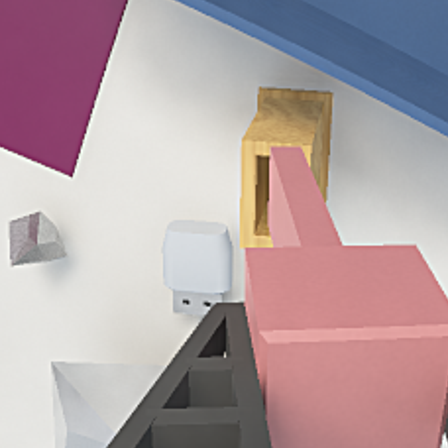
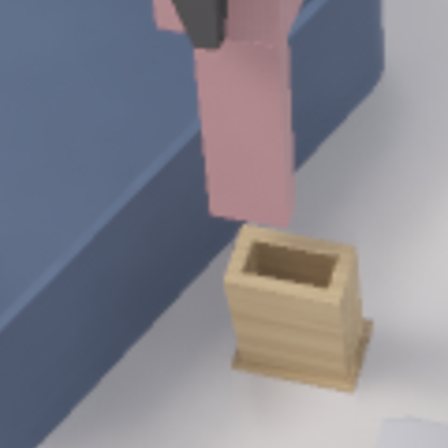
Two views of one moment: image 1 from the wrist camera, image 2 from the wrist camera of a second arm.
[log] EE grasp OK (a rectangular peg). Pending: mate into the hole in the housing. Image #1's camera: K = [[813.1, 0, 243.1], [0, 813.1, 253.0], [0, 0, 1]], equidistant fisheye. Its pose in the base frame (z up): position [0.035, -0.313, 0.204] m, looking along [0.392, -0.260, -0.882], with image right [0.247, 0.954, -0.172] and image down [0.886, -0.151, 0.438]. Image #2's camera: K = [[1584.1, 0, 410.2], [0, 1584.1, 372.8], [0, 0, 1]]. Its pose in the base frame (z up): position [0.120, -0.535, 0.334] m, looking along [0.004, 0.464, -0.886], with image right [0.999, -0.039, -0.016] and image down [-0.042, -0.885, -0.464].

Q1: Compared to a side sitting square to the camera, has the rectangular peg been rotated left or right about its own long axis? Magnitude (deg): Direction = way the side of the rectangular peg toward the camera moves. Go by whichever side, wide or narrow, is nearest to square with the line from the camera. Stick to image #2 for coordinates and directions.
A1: left, 19.3°
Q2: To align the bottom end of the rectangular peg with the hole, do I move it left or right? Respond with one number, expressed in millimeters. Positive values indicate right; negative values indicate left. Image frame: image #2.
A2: 6.0
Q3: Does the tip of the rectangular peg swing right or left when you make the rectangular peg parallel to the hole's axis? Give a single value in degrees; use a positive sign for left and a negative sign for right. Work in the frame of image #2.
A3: -4.6
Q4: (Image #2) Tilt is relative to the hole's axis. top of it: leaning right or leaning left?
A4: right
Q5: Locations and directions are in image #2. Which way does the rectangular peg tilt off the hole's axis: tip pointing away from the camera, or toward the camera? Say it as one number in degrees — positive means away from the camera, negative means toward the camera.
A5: -13.0
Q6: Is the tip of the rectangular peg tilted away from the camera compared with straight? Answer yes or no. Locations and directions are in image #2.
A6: no
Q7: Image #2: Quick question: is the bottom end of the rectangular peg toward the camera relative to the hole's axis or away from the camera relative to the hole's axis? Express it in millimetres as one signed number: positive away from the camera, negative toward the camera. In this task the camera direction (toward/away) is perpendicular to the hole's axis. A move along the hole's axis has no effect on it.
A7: 6.6
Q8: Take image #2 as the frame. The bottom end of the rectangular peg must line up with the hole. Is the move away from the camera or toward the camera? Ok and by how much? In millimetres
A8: toward, 6.6 mm
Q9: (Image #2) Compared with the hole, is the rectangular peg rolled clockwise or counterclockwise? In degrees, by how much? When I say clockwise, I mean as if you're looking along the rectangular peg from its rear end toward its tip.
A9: counterclockwise, 0.6°
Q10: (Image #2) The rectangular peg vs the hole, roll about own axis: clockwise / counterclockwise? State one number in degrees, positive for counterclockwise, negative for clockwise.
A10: 0.6
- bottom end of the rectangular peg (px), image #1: x=284, y=186
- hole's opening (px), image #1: x=274, y=198
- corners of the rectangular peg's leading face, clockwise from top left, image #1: x=269, y=146, x=300, y=146, x=297, y=224, x=268, y=224
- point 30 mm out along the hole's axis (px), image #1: x=252, y=258
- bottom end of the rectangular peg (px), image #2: x=253, y=211
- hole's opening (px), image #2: x=290, y=263
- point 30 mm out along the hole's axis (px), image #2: x=277, y=185
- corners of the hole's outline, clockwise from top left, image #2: x=253, y=239, x=337, y=256, x=327, y=288, x=242, y=271
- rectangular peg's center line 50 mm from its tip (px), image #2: x=239, y=18
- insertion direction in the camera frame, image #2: [0.02, 0.46, 0.89]
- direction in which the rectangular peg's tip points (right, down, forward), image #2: [-0.02, 0.66, 0.75]
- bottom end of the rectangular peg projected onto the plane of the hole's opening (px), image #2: x=258, y=243
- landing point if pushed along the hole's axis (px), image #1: x=291, y=165
